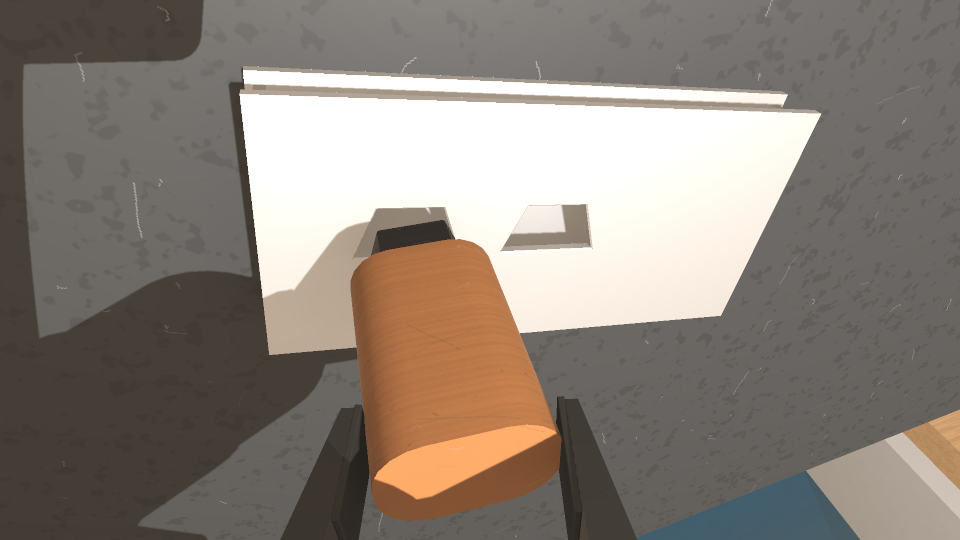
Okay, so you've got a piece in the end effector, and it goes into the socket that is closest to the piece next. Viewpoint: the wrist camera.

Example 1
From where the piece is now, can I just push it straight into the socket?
No. Turn the piece 10.4° clockwise, as seen from its tail end. Then push it straight in.
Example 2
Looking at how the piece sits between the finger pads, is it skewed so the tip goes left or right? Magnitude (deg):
12.7° left
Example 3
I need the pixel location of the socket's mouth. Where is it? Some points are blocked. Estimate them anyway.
(409, 233)
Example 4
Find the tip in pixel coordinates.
(413, 246)
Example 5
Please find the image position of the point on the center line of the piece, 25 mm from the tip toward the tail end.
(428, 307)
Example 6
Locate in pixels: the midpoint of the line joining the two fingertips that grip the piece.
(461, 423)
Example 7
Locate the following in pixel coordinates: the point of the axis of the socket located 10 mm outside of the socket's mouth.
(415, 253)
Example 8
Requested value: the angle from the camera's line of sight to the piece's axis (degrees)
37.3
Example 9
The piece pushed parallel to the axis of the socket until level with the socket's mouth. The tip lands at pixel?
(409, 232)
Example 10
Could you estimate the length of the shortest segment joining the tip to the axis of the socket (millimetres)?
0
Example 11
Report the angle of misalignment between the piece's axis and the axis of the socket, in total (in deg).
2.0
